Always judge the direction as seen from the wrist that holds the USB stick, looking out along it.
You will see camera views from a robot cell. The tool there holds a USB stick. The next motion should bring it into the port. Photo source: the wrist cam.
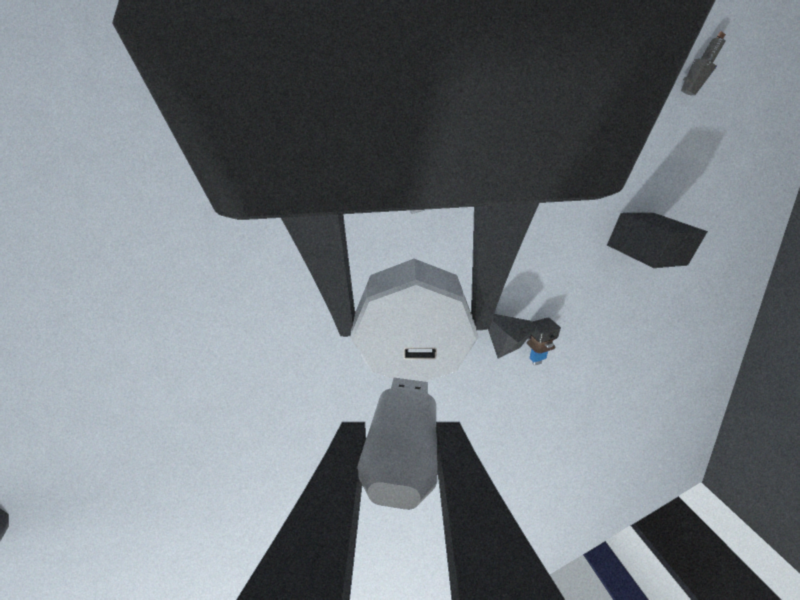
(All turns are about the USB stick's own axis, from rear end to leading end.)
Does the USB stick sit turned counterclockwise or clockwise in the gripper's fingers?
clockwise
